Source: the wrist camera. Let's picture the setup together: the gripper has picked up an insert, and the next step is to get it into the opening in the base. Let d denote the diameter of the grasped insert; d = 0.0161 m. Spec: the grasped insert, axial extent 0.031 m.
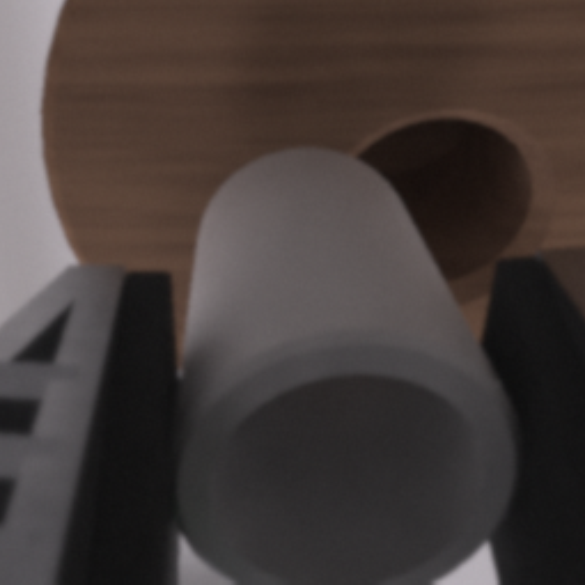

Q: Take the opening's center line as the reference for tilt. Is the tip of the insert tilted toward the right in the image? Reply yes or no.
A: no
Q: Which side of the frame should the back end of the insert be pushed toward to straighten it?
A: Left
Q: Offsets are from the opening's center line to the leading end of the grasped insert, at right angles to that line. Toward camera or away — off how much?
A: 3.7 mm toward the camera.
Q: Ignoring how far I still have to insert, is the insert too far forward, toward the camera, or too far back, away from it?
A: It's too far forward.
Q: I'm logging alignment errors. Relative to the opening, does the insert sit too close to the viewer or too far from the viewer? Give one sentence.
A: It sits too close to the viewer.
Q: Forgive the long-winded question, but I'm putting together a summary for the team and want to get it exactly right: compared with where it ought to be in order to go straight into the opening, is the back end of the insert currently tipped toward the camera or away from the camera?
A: Toward
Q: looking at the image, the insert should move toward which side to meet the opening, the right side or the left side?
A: the right side
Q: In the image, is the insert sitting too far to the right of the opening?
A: No
